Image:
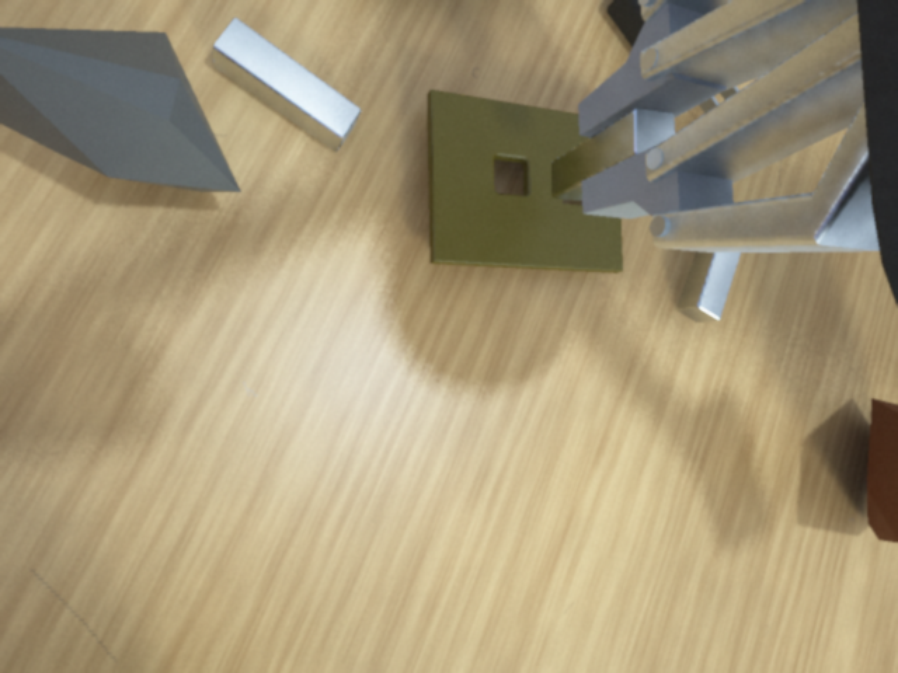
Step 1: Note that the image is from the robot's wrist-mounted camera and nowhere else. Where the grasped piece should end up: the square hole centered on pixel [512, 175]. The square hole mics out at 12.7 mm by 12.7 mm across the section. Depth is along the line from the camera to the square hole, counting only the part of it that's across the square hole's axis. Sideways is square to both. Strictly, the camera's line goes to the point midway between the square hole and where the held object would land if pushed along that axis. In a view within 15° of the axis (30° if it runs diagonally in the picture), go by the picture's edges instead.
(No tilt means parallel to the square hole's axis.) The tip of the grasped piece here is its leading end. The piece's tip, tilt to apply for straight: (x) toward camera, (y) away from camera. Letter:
x

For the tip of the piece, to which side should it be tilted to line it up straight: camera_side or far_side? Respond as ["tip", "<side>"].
["tip", "camera_side"]

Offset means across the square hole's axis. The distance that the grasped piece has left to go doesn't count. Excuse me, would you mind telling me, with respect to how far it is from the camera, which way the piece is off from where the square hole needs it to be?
Too far from the camera

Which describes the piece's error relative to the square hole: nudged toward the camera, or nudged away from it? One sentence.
It's nudged away from the camera.

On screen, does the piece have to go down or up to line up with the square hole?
Up

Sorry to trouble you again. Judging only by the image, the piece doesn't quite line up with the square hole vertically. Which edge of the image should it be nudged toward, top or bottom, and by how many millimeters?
Top, 11 mm
